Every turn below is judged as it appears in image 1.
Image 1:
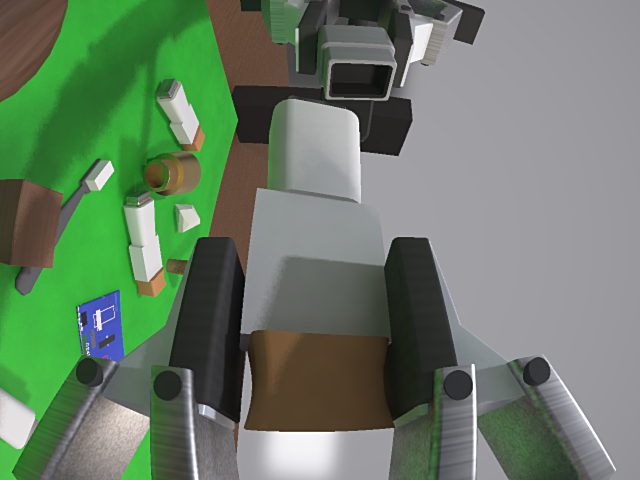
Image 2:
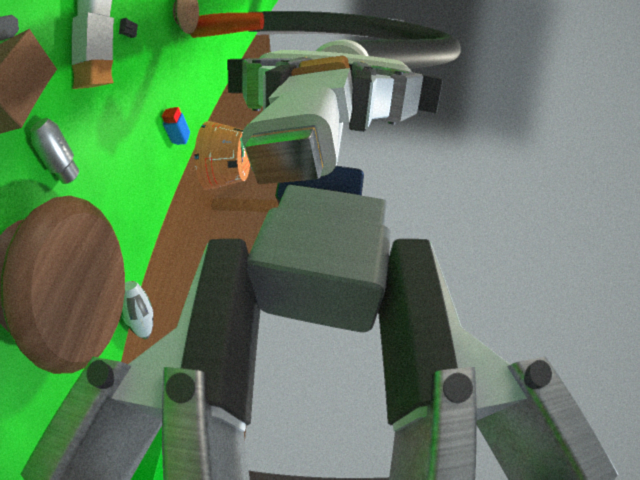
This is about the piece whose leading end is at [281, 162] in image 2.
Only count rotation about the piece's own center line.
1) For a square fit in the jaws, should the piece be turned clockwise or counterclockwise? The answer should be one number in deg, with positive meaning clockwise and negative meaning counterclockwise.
-13.1
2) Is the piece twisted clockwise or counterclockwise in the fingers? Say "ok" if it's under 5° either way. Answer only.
Clockwise
